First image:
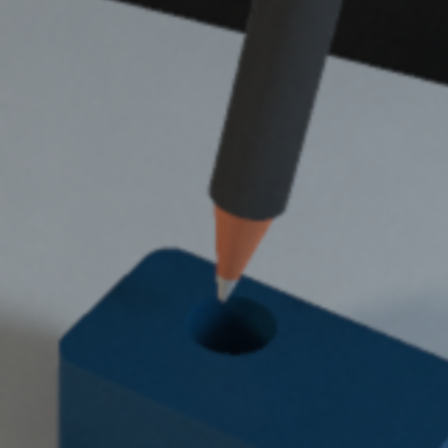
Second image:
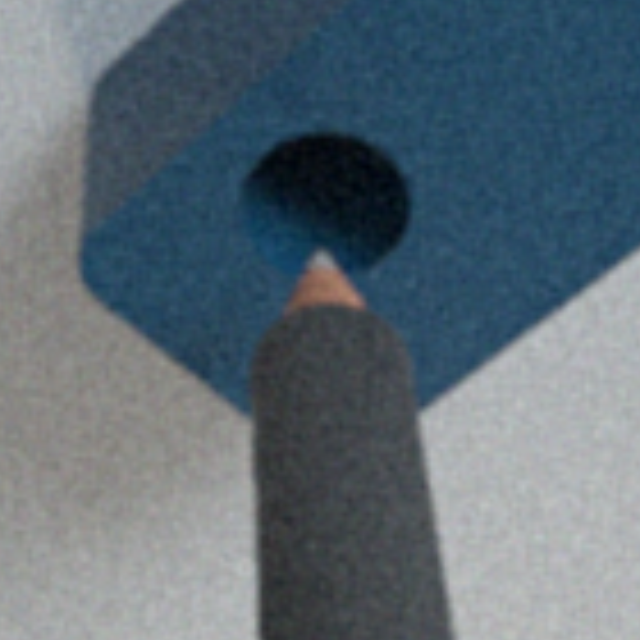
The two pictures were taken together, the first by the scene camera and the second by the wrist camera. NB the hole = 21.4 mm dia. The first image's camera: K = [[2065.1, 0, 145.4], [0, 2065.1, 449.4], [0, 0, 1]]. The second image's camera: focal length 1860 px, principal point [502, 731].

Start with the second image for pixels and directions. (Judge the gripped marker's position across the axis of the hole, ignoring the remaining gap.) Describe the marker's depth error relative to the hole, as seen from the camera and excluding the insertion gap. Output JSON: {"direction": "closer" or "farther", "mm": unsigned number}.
{"direction": "farther", "mm": 2.3}
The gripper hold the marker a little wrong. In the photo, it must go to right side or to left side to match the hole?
Right side
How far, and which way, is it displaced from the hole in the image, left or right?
1.3 mm left
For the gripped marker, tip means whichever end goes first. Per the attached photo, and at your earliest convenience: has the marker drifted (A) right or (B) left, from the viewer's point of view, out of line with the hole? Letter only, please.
B
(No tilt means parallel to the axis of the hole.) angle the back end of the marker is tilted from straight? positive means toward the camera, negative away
+8°
